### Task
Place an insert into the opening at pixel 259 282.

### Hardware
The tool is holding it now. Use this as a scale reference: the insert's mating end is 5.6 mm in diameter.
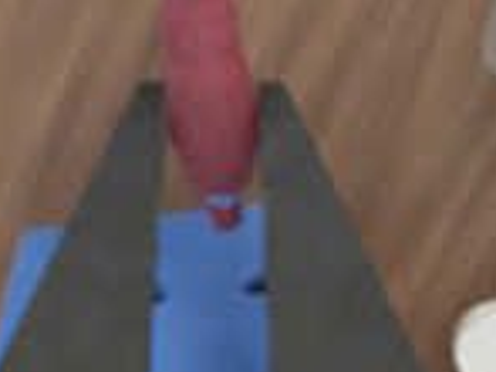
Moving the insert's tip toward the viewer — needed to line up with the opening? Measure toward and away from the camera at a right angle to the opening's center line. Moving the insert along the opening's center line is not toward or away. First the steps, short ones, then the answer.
Leading end at [226, 220], opening at [259, 282]
Gap along the axis ≈ 8.3 mm
Pushed straight in, it lands at [233, 266]
Its miss has a component of 19.5 px away from the viewer
Scale that way ≈ 3.83 px/mm
Offset = 19.5 / 3.83 = 5.1 mm
Answer: Yes
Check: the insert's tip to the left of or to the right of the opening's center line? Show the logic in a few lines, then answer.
Leading end at [226, 220], opening at [259, 282]
Gap along the axis ≈ 8.3 mm
Pushed straight in, it lands at [233, 266]
Its miss has a component of 22.4 px to the left
Scale that way ≈ 6.37 px/mm
Offset = 22.4 / 6.37 = 3.5 mm
Answer: Left
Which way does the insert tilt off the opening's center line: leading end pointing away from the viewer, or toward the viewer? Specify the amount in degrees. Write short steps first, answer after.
If it were straight, the insert would be seen about 58° from end-on
It's seen about 51° from end-on
Its tail end leans 58 - 51 = 7° toward the viewer, so its leading end points away from the viewer
Answer: 7° away
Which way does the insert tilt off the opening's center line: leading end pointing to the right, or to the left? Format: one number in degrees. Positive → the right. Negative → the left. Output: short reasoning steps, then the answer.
Leading end at [226, 220]
30 mm back along its center line: [204, 56]
If it were straight, that would be at [199, 45]
The difference has a component of 3.9 px to the right
At about 6.63 px/mm, that's 3.9 / 6.63 = 0.6 mm
Its tail end leans asin(0.6 / 30) = 1° that way, so its leading end points to the left
Answer: -1
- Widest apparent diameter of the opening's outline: 37 px
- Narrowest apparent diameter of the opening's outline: 23 px
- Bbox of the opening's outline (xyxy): [240, 270, 277, 294]
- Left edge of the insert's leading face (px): [209, 222]
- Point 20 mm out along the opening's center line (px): [241, 166]
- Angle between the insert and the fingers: 90°
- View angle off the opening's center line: 56°
